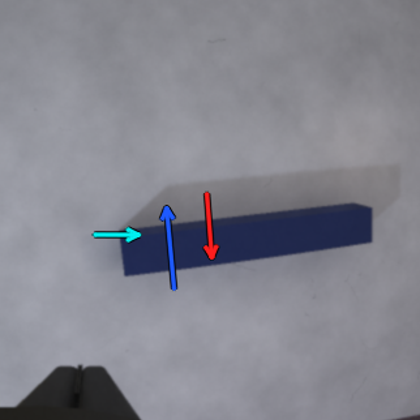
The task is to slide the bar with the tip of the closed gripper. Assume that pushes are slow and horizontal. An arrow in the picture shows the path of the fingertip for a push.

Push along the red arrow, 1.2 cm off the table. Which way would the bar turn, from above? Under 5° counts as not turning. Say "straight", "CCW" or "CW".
CCW
